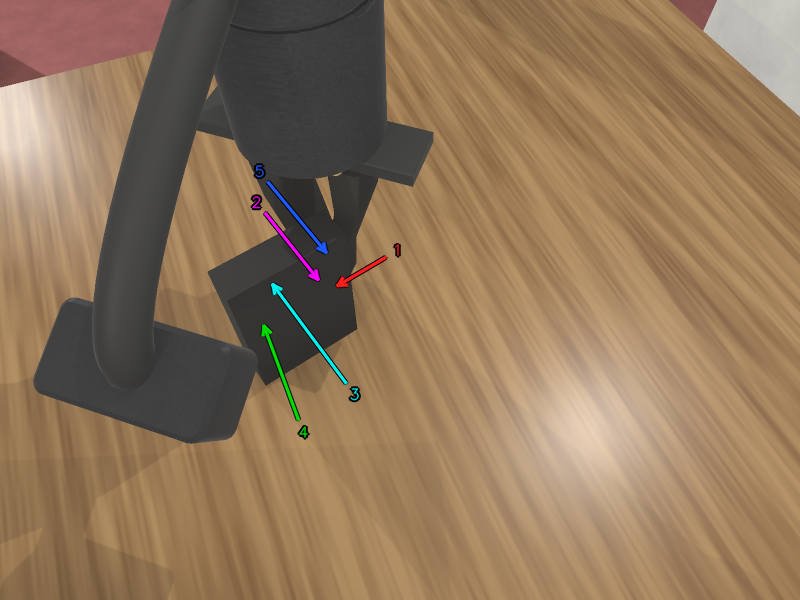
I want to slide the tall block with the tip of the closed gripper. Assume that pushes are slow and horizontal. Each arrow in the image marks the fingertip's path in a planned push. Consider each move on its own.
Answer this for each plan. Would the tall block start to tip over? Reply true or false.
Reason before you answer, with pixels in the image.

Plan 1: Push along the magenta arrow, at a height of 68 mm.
Center of mass: (292, 304)
Path: (265, 213) to (317, 279)
The push is 68 mm up, and the edge of the base is 9 mm past the center of mass.
Tipping takes table friction over about 0.1, and most tables have more.
Answer: true

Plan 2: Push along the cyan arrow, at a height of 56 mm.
Center of mass: (292, 304)
Path: (345, 382) to (273, 284)
The push is 56 mm up, and the edge of the base is 8 mm past the center of mass.
Tipping takes table friction over about 0.1, and most tables have more.
Answer: true
